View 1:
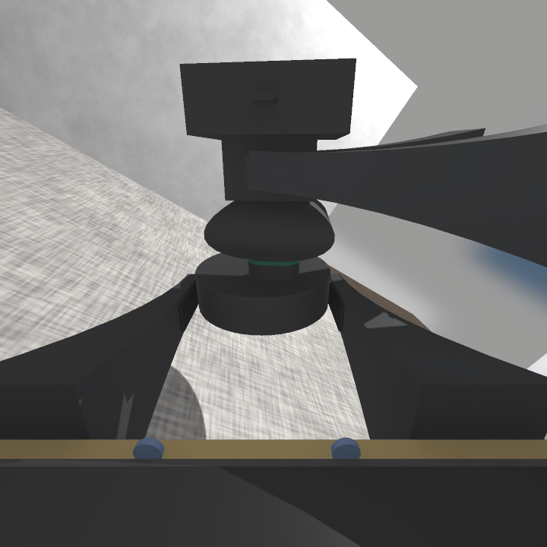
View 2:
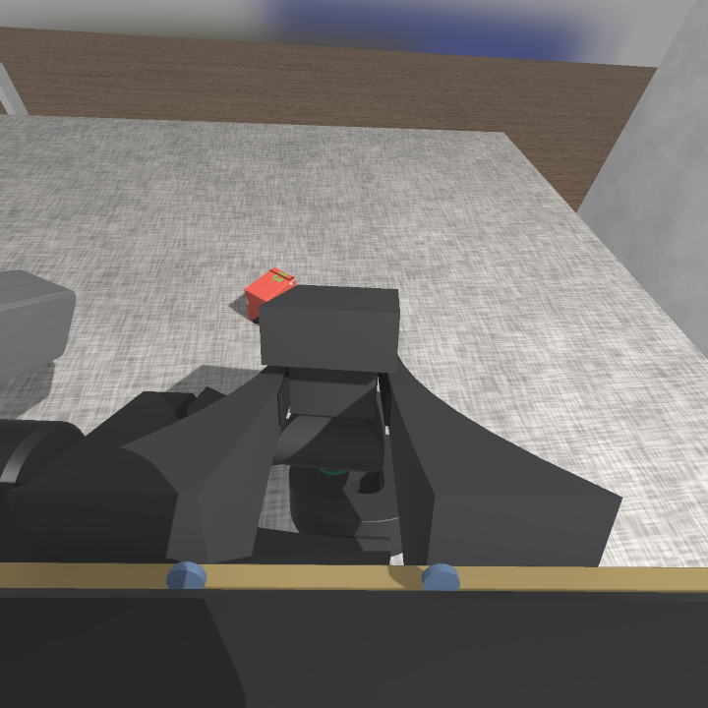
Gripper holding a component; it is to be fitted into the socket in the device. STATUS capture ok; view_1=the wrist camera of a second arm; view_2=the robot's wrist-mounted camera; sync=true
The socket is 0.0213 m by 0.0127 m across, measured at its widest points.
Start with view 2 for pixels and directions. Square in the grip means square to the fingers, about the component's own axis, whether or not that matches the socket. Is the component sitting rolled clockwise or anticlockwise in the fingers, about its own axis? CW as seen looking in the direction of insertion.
clockwise

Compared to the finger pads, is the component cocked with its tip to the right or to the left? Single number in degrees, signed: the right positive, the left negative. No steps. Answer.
-1

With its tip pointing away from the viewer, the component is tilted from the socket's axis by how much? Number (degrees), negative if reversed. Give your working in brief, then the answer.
Tip at (336, 472)
50 mm back along its center line: (338, 350)
If it were straight, that would be at (336, 350)
The difference has a component of 0.1 px away from the viewer
At about 0.87 px/mm, that's 0.1 / 0.87 = 0.1 mm
Its back end leans asin(0.1 / 50) = 0° that way
Answer: 0

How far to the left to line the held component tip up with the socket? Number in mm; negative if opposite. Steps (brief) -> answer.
Tip at (336, 472), socket at (365, 474)
Gap along the axis ≈ 0.9 mm
Pushed straight in, it lands at (336, 474)
Its miss has a component of 29.3 px to the left
Scale that way ≈ 2.56 px/mm
Offset = 29.3 / 2.56 = 11.4 mm
Answer: -11.4

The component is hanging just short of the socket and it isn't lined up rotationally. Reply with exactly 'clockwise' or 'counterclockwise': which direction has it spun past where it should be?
clockwise

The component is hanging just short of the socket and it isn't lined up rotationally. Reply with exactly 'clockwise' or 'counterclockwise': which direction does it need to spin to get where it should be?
counterclockwise
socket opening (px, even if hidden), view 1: (273, 266)
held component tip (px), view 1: (273, 274)
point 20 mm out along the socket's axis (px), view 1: (273, 222)
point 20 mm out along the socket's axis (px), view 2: (366, 429)
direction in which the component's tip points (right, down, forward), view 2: [-0.03, 0.95, 0.31]
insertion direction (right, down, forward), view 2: [-0.02, 0.95, 0.31]
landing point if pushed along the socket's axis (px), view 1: (273, 276)
